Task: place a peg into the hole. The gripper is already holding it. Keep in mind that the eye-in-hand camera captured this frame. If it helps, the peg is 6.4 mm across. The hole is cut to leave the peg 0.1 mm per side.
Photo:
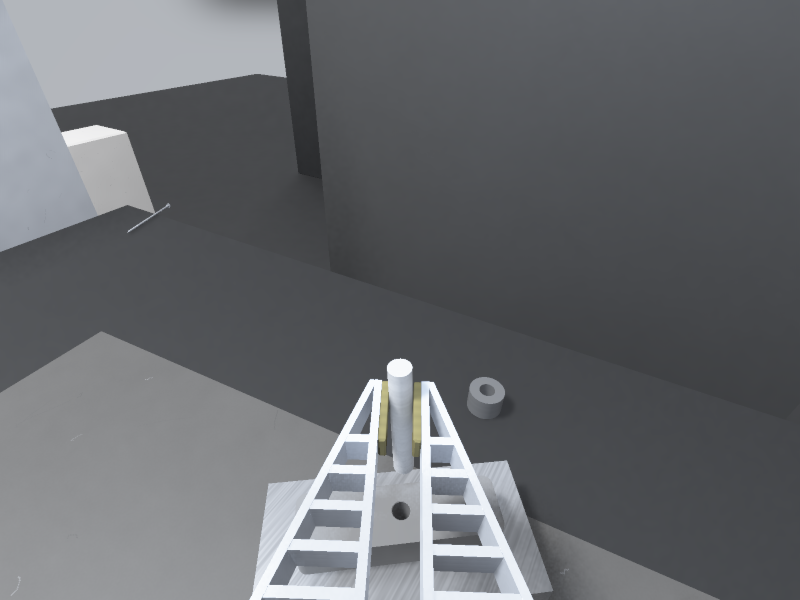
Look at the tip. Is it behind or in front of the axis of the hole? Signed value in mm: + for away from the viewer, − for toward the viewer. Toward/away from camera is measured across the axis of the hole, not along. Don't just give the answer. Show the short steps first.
Tip at [403, 464], hole at [401, 510]
Gap along the axis ≈ 30.8 mm
Pushed straight in, it lands at [401, 513]
Its miss has a component of 3.4 px toward the viewer
Scale that way ≈ 2.79 px/mm
Offset = 3.4 / 2.79 = 1.2 mm
Answer: -1.2

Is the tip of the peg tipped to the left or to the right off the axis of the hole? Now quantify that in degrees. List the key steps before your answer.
Tip at [403, 464]
30 mm back along its center line: [401, 401]
If it were straight, that would be at [406, 401]
The difference has a component of 5.6 px to the left
At about 3.71 px/mm, that's 5.6 / 3.71 = 1.5 mm
Its upper end leans asin(1.5 / 30) = 3° that way, so its tip points to the right
Answer: Right, 3 degrees

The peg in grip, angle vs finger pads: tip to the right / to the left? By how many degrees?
Right, 3 degrees

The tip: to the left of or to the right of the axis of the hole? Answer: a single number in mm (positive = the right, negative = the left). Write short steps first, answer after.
Tip at [403, 464], hole at [401, 510]
Gap along the axis ≈ 30.8 mm
Pushed straight in, it lands at [401, 513]
Its miss has a component of 0.2 px to the right
Scale that way ≈ 2.79 px/mm
Offset = 0.2 / 2.79 = 0.1 mm
Answer: +0.1
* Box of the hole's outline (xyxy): [392, 501, 410, 519]
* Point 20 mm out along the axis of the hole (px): [402, 480]
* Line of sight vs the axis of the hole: 27 degrees
